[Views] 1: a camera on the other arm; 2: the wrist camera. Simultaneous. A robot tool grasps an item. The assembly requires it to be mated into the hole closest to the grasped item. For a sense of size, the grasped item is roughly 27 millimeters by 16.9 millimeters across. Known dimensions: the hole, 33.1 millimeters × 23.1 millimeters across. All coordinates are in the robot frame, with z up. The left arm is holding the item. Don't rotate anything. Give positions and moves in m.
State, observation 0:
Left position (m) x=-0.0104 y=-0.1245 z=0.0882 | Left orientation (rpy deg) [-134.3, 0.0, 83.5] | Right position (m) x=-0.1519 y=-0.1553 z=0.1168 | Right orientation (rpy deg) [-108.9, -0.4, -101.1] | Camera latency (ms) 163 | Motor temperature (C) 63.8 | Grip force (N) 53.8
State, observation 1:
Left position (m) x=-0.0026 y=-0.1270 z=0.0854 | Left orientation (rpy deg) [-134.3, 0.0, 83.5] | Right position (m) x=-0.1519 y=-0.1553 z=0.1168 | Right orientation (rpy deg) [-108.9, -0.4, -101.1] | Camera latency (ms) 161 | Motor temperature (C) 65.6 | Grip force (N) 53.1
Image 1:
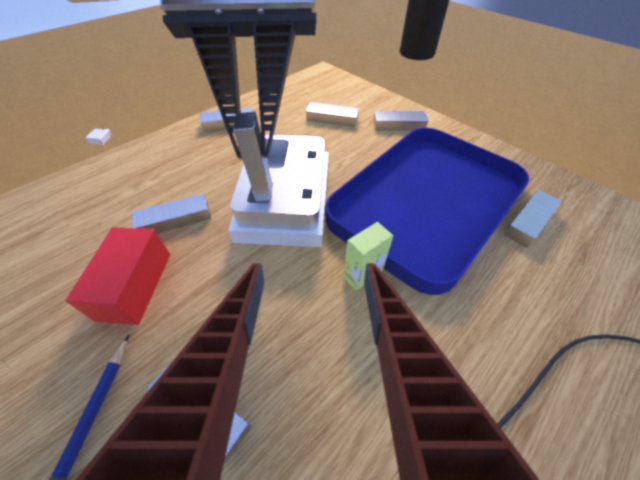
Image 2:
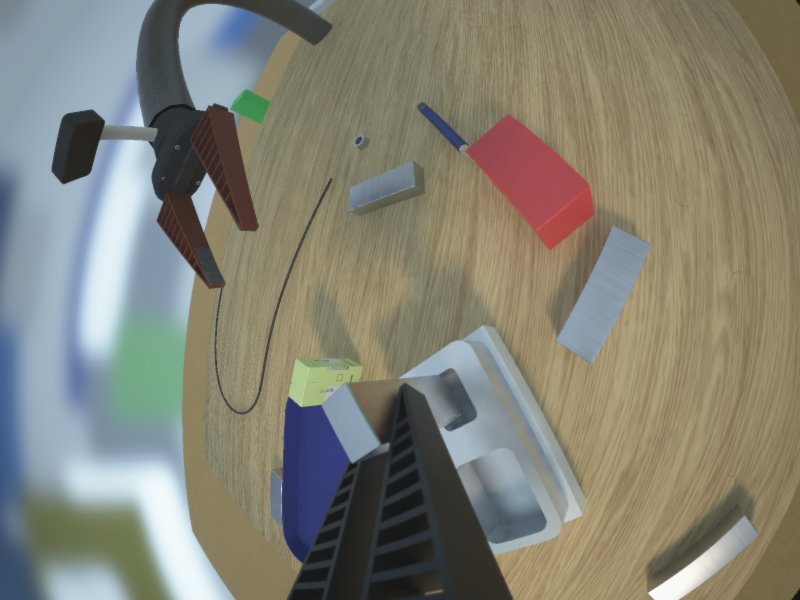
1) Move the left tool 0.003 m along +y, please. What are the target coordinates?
x=-0.0026 y=-0.1240 z=0.0854
